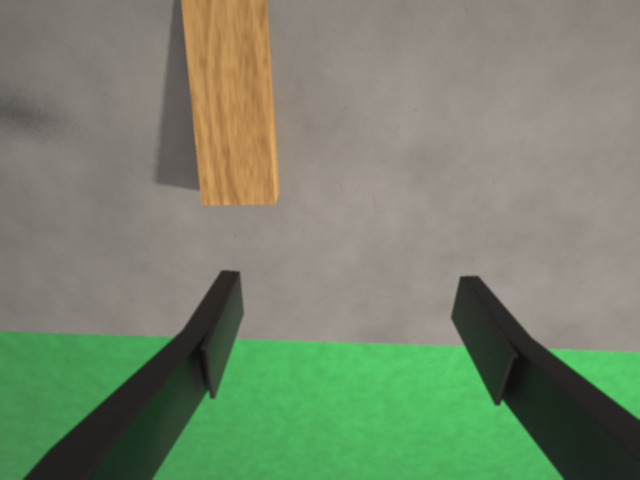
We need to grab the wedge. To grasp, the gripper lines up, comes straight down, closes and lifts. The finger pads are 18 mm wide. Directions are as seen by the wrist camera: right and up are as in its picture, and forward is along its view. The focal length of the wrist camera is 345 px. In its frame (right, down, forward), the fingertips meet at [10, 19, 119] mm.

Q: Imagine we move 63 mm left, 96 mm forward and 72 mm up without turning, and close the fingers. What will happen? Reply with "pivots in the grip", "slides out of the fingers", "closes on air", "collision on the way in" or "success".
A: success
